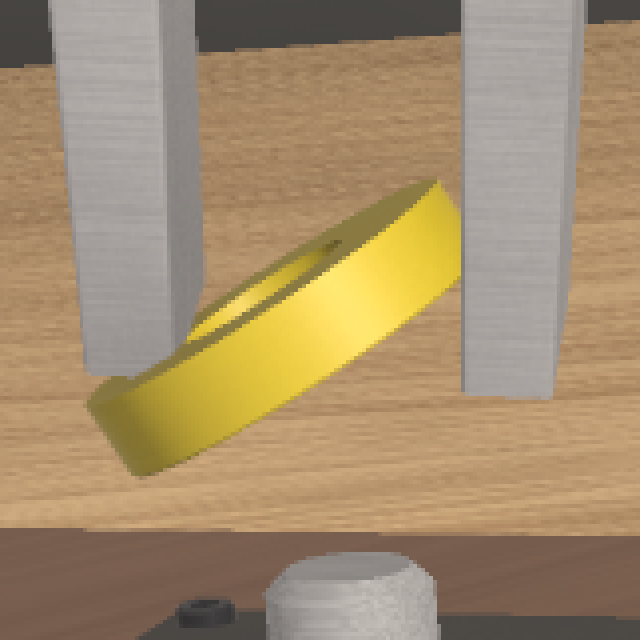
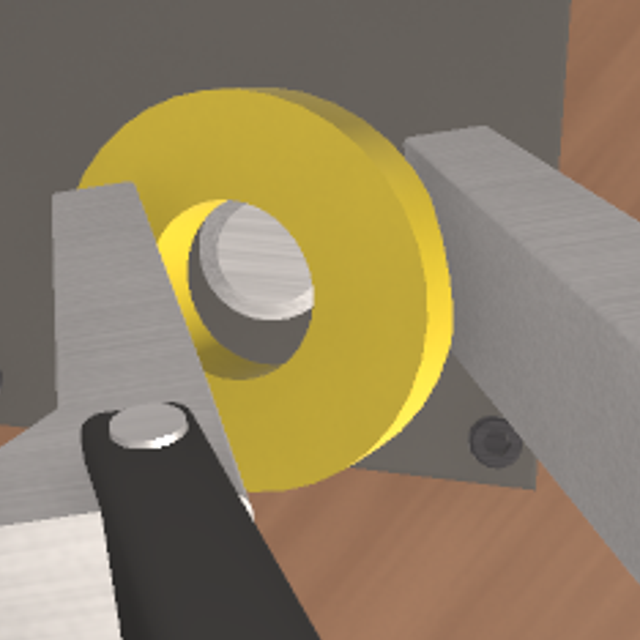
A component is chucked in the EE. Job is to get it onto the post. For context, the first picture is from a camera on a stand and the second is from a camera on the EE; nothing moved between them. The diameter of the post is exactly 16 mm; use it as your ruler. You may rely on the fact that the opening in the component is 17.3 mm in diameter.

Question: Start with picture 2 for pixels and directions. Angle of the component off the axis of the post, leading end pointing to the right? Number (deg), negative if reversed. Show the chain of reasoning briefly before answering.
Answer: Leading end at (263, 278)
10 mm back along its center line: (218, 292)
If it were straight, that would be at (269, 285)
The difference has a component of 50.7 px to the left
At about 10.81 px/mm, that's 50.7 / 10.81 = 4.7 mm
Its rear end leans asin(4.7 / 10) = 28° that way, so its leading end points to the right
Final answer: +28
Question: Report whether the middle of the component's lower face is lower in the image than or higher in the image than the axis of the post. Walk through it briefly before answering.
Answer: Leading end at (263, 278), post at (270, 251)
Gap along the axis ≈ 19.9 mm
Pushed straight on, it lands at (255, 267)
Its miss has a component of 16.4 px toward the bottom of the picture
Scale that way ≈ 8.78 px/mm
Offset = 16.4 / 8.78 = 1.9 mm
Final answer: lower
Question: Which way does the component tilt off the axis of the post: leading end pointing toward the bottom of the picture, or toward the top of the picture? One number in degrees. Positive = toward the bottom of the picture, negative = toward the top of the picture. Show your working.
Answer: Leading end at (263, 278)
10 mm back along its center line: (218, 292)
If it were straight, that would be at (269, 285)
The difference has a component of 9.0 px toward the bottom of the picture
At about 10.69 px/mm, that's 9.0 / 10.69 = 0.8 mm
Its rear end leans asin(0.8 / 10) = 5° that way, so its leading end points toward the top of the picture
Final answer: -5
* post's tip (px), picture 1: (348, 566)
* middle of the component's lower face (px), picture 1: (308, 363)
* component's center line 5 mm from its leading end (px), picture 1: (279, 317)
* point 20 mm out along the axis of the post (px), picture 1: (331, 357)
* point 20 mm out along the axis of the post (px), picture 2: (281, 260)
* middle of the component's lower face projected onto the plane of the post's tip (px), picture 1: (325, 572)
